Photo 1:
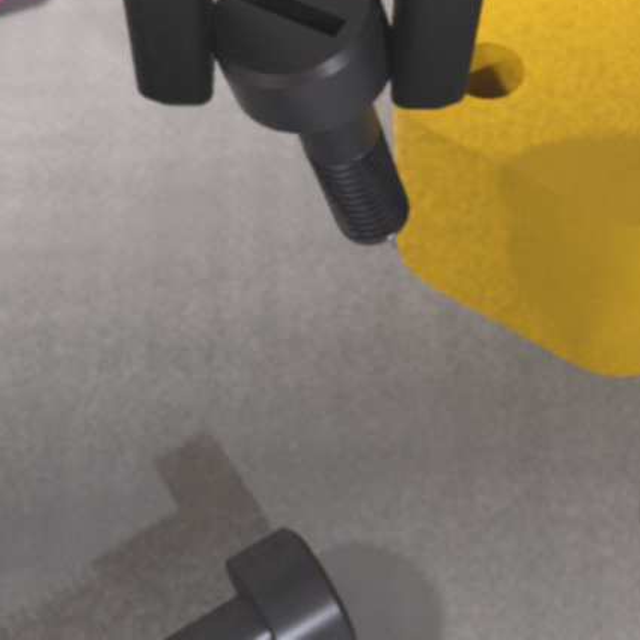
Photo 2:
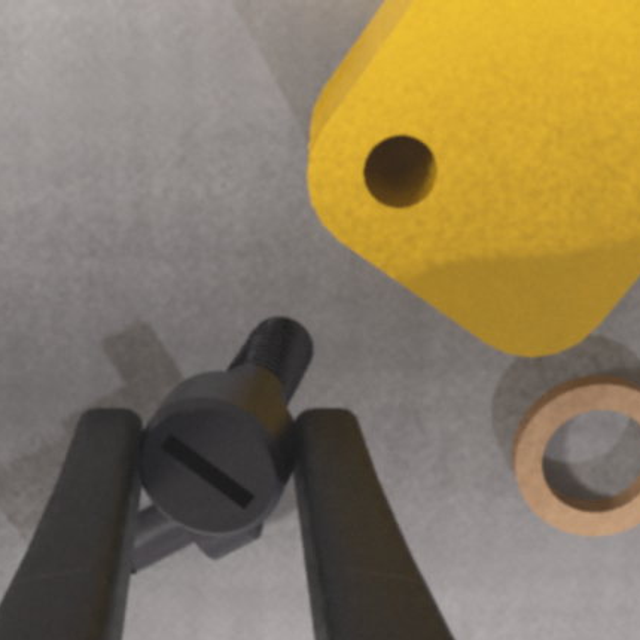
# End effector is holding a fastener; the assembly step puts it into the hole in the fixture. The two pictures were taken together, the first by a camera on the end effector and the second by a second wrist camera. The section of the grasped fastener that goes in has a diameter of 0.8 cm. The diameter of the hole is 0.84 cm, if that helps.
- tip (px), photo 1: [373, 214]
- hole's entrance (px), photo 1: [487, 70]
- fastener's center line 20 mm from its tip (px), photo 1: [329, 105]
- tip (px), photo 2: [282, 346]
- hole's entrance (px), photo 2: [400, 171]
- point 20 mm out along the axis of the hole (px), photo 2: [409, 210]
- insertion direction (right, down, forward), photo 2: [0.07, -0.37, 0.93]
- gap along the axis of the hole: 2 mm
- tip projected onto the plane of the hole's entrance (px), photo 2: [282, 341]
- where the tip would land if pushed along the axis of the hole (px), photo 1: [373, 224]
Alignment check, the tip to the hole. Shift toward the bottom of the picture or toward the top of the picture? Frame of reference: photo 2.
up
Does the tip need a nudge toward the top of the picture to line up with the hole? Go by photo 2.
yes
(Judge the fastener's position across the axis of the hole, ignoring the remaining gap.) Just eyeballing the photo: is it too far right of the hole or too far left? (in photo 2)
It's too far left.
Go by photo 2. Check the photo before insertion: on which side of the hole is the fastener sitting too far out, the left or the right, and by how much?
The left, 13 mm
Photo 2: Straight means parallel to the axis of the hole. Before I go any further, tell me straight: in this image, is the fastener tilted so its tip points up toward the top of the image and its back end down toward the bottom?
Yes
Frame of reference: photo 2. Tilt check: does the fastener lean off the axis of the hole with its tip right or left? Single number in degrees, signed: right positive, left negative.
10.5
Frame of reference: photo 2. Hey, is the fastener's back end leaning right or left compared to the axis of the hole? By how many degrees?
10.5° left
